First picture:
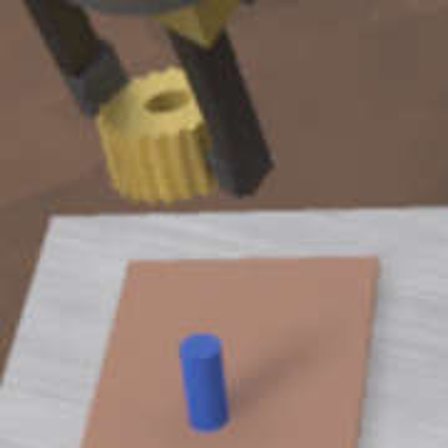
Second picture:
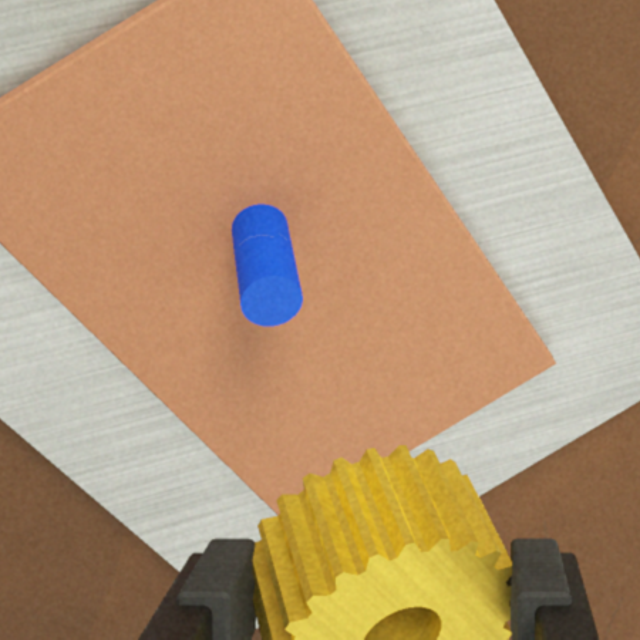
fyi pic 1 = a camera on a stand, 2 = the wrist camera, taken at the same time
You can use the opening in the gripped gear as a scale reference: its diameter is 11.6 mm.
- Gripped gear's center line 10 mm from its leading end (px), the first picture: (173, 129)
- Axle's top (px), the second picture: (271, 301)

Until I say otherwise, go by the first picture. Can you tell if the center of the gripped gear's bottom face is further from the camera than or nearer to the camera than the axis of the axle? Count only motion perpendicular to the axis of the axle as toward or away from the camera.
Further

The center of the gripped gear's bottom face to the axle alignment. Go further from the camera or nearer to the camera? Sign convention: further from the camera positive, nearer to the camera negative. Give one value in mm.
-14

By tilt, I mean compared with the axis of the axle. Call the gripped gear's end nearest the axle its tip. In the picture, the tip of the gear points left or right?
right

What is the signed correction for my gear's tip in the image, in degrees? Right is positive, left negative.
-5°
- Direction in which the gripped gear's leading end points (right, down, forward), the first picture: [0.23, 0.73, 0.64]
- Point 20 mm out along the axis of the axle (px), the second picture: (284, 375)
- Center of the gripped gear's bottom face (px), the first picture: (181, 165)
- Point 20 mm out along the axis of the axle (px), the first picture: (191, 283)
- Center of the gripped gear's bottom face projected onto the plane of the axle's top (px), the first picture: (200, 312)

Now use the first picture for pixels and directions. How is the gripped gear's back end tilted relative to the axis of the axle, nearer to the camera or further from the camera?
Further
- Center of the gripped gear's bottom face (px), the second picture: (364, 538)
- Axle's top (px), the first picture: (199, 346)
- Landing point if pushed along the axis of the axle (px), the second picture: (322, 346)

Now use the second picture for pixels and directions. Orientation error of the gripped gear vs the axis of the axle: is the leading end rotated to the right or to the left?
Left

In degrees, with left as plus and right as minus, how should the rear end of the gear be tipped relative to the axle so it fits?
+6°

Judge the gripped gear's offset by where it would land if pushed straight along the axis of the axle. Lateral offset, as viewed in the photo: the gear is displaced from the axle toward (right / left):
Right

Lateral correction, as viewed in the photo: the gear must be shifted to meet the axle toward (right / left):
Left
